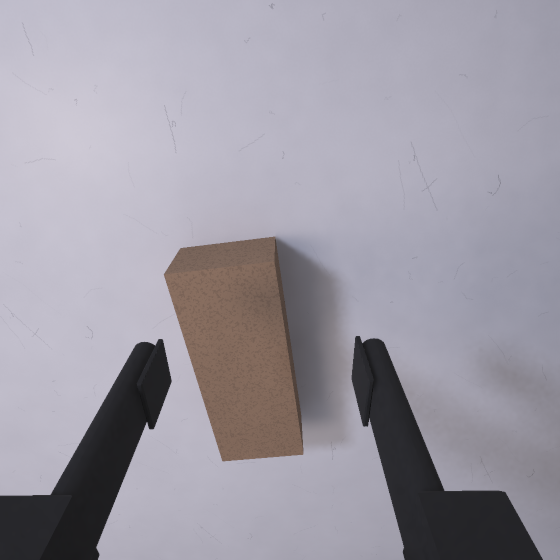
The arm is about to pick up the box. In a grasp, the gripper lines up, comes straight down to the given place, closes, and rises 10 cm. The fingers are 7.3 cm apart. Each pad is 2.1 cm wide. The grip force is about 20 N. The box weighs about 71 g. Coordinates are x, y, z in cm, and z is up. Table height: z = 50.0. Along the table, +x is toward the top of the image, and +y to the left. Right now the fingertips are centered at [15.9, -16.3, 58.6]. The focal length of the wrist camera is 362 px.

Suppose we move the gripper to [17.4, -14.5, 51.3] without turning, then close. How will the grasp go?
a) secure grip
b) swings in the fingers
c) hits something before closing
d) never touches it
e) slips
a

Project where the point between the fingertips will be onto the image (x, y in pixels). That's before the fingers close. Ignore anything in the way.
[233, 252]

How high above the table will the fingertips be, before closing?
1.3 cm
